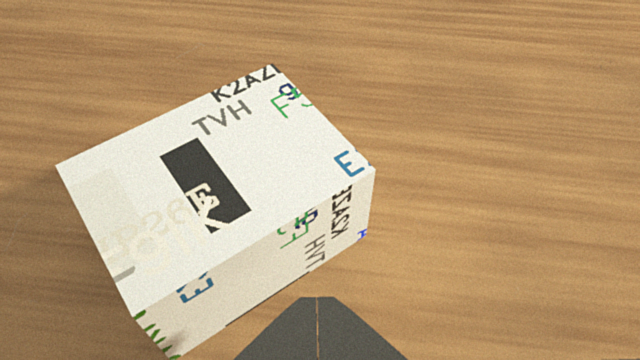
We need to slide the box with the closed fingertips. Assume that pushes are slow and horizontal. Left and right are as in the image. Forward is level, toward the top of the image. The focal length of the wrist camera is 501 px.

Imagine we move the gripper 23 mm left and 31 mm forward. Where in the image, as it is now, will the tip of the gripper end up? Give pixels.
[236, 209]

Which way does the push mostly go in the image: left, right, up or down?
up

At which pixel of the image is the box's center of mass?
[225, 203]

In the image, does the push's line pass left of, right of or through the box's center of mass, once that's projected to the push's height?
Through it

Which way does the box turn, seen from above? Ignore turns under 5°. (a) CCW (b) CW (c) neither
c

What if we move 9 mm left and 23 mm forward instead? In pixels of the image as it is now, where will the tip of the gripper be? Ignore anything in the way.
[282, 234]

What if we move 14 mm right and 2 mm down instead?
[373, 317]
